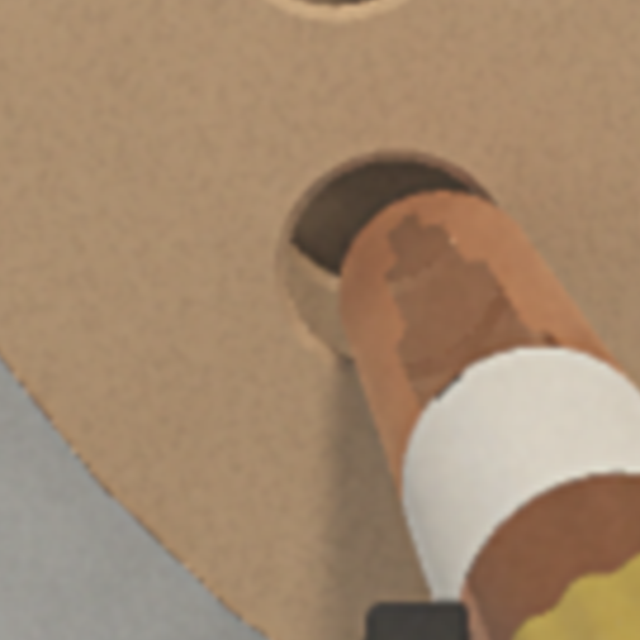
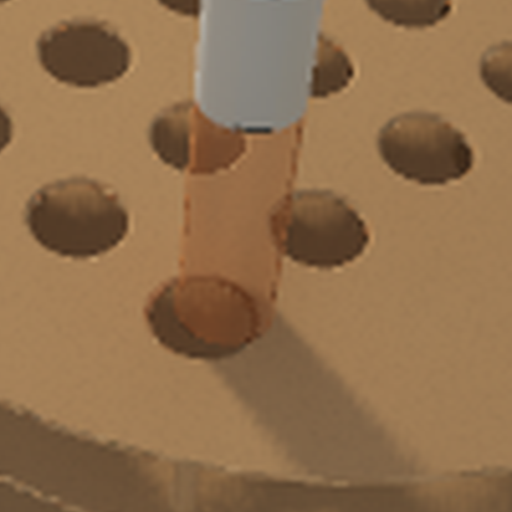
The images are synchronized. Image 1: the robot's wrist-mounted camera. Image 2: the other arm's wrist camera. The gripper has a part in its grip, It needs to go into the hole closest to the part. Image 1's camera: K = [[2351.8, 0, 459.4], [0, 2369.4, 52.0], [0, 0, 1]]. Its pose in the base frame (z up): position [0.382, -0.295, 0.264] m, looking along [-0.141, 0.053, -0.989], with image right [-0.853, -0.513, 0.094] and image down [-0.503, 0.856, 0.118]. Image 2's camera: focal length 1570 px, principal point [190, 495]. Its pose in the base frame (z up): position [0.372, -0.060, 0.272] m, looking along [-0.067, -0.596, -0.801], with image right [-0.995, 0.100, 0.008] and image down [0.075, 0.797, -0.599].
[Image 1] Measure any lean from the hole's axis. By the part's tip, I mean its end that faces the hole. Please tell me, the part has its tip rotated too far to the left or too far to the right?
Too far to the left.
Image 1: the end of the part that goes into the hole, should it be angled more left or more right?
right
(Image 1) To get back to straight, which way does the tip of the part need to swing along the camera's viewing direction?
Toward the camera
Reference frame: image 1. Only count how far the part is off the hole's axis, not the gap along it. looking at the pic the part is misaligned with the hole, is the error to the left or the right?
to the right
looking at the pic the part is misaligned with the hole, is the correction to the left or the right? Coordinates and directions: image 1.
to the left
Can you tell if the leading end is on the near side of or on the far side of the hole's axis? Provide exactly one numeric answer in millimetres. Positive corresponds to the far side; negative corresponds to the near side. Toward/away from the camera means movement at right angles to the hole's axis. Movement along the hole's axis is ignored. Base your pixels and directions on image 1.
3
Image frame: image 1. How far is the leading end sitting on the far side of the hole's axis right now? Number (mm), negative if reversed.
3
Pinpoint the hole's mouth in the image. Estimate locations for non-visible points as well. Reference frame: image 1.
[394, 267]
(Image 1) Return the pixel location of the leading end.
[439, 290]
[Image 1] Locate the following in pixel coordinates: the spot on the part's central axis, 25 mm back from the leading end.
[479, 369]
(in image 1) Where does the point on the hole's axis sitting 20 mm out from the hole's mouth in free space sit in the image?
[414, 338]
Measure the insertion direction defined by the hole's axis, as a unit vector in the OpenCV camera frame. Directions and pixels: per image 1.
[-0.11, -0.20, 0.97]
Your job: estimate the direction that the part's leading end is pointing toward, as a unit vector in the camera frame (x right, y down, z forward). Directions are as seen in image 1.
[-0.14, -0.15, 0.98]
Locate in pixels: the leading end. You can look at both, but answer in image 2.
[224, 312]
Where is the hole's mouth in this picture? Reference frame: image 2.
[201, 316]
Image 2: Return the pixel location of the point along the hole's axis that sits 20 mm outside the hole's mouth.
[209, 244]
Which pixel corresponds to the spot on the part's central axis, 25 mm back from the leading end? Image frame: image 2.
[236, 214]
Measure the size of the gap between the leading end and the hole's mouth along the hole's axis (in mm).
1
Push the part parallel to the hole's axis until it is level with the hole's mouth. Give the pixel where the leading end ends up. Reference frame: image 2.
[224, 314]
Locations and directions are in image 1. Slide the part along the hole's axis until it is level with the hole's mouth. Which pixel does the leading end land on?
[438, 288]
